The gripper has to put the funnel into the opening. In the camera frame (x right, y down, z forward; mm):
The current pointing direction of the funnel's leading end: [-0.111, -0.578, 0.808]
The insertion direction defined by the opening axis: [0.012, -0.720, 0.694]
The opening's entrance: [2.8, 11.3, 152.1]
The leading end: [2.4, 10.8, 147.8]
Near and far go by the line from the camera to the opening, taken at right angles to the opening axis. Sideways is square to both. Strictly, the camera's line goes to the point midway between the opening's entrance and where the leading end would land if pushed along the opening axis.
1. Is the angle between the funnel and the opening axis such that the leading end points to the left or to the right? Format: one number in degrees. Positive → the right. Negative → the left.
-7

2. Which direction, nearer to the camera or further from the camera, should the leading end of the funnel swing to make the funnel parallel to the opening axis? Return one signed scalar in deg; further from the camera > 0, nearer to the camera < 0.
-10

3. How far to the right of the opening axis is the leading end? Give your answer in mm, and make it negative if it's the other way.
0

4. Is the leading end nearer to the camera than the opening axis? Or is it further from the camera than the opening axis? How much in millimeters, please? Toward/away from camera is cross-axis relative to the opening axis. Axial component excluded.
Nearer, 3 mm
